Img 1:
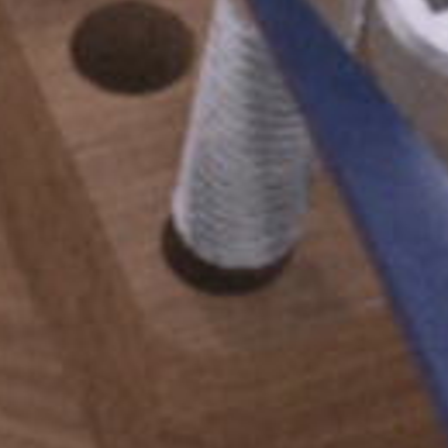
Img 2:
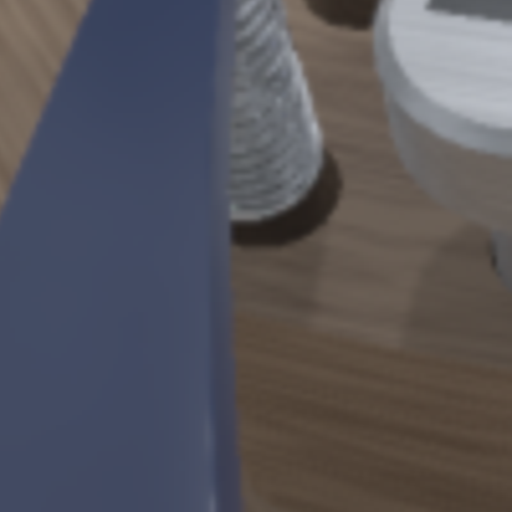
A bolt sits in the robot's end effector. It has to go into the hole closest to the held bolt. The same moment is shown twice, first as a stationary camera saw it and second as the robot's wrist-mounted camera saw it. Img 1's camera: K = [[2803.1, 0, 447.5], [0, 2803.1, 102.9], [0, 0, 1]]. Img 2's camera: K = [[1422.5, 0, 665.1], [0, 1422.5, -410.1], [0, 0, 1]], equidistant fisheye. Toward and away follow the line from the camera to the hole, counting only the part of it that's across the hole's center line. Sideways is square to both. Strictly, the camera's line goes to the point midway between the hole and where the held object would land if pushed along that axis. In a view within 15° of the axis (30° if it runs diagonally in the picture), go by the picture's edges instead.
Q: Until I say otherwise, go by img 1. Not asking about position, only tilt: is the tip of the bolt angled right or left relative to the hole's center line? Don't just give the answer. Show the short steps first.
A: Tip at [236, 216]
30 mm back along its center line: [265, 102]
If it were straight, that would be at [244, 88]
The difference has a component of 22.1 px right
At about 7.01 px/mm, that's 22.1 / 7.01 = 3.2 mm
Its top leans asin(3.2 / 30) = 6° that way, so its tip points left
Final answer: Left

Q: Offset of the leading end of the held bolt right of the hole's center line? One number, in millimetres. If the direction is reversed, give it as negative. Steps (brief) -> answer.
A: Tip at [236, 216], hole at [227, 242]
Gap along the axis ≈ 9.2 mm
Pushed straight in, it lands at [234, 252]
Its miss has a component of 7.6 px right
Scale that way ≈ 6.51 px/mm
Offset = 7.6 / 6.51 = 1.2 mm
Final answer: +1.2

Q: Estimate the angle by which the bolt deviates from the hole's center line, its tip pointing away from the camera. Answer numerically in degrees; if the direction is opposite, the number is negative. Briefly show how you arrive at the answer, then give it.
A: If it were straight, the bolt would be seen about 38° from end-on
It's seen about 34° from end-on
Its top leans 38 - 34 = 4° closer to the camera, so its tip points farther from the camera
Final answer: +4

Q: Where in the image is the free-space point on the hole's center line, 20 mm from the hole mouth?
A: [231, 161]

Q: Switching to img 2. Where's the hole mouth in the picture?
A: [268, 188]

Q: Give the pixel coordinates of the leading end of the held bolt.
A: [249, 159]

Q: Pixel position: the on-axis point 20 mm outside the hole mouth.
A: [236, 94]

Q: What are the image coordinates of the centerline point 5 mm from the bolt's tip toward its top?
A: [242, 139]

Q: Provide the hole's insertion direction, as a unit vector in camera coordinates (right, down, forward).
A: [0.01, 0.88, 0.48]

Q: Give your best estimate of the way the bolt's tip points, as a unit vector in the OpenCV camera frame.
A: [-0.03, 0.81, 0.58]

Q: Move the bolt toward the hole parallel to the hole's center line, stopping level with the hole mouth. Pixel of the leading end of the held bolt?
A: [264, 201]
